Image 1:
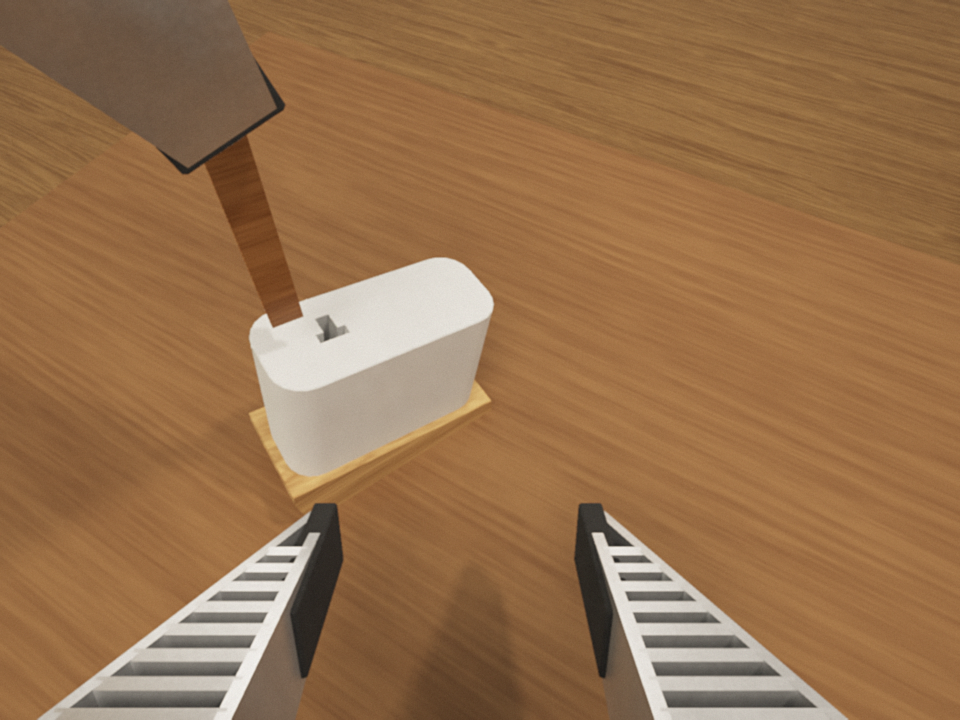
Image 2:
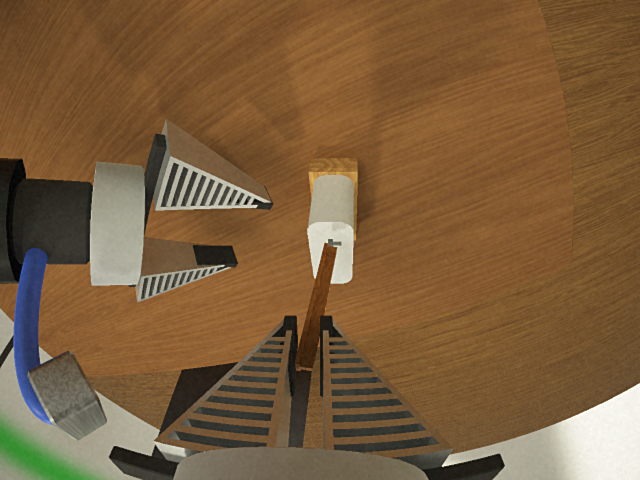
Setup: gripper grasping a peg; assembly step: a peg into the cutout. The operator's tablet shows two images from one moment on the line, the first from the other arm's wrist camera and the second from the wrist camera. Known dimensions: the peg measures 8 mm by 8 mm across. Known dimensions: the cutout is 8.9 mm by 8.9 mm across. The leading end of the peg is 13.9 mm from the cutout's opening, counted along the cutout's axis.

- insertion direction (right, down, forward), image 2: [0.07, -0.76, 0.64]
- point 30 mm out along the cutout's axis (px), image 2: (332, 280)

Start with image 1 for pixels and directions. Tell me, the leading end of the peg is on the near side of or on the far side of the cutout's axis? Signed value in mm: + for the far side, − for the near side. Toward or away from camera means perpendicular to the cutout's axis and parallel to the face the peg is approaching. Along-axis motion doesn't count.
-5.8

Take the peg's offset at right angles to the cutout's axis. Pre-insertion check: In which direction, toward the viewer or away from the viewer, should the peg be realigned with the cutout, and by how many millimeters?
Away from the viewer, 5.8 mm
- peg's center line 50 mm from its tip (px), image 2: (316, 314)
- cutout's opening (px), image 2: (334, 243)
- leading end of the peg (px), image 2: (330, 247)

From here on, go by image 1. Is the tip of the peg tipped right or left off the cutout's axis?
right
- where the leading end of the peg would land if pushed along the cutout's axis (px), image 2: (331, 231)
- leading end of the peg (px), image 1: (282, 311)
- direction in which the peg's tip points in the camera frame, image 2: [0.17, -0.65, 0.74]
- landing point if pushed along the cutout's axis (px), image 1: (288, 346)
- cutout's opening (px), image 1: (328, 326)
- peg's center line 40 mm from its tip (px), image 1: (239, 193)

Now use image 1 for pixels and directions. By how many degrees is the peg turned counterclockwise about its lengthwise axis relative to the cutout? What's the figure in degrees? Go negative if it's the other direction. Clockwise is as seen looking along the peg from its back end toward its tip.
-4
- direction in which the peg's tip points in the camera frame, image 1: [-0.09, 0.49, 0.87]
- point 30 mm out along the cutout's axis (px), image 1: (323, 245)

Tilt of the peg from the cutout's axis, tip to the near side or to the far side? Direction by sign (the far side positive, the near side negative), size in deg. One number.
8

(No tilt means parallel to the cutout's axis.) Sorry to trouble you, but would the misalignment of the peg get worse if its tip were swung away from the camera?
Yes

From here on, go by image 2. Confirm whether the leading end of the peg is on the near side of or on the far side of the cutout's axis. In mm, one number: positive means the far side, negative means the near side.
-12.4

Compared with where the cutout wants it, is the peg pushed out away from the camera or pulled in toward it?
Pulled in
